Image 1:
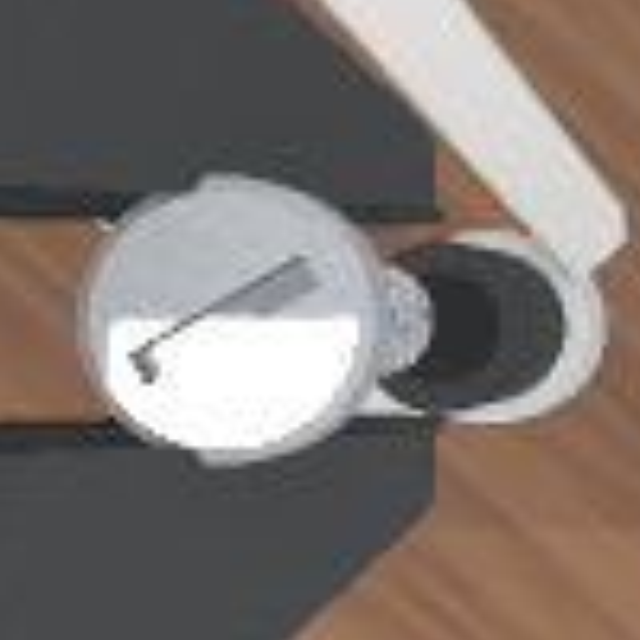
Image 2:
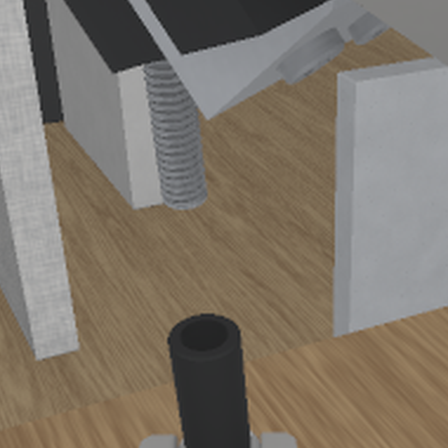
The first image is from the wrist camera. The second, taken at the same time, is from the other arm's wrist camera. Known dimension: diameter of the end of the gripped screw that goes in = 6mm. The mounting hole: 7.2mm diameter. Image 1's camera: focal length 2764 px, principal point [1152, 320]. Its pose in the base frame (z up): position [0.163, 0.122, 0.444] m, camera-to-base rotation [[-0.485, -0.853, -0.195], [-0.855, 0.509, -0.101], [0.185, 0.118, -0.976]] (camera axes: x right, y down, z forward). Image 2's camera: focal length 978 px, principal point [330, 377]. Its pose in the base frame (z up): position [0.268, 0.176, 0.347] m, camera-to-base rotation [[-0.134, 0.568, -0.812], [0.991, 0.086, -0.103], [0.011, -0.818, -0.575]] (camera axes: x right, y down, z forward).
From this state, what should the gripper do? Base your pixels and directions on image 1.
It's lined up and straight, so guide it straight in.
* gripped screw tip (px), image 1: [378, 319]
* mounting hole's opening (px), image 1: [441, 327]
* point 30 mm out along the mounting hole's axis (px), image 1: [363, 329]
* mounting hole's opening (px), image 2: [204, 335]
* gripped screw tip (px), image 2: [185, 198]
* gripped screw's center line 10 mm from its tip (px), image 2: [176, 128]
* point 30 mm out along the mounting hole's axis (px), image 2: [180, 153]
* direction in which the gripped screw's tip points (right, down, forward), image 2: [0.01, 0.73, 0.68]
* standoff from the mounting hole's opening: 23.7 mm
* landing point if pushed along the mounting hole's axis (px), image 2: [202, 337]
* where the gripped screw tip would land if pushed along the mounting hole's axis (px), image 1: [438, 319]
